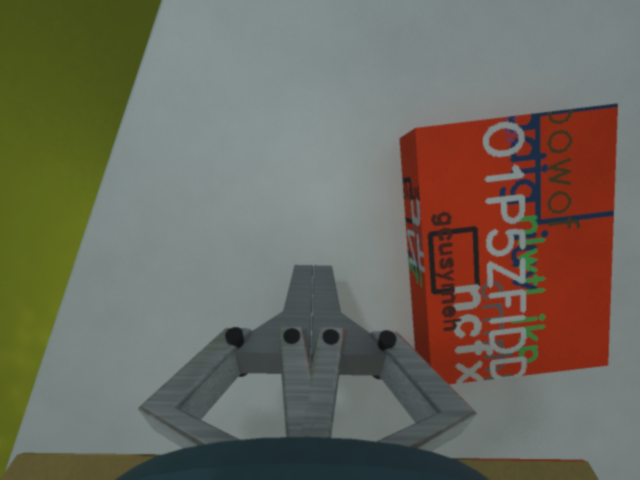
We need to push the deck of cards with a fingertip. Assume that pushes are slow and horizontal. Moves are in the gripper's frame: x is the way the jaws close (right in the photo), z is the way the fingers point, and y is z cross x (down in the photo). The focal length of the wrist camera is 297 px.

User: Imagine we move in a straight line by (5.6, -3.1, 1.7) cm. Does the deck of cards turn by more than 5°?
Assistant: Yes
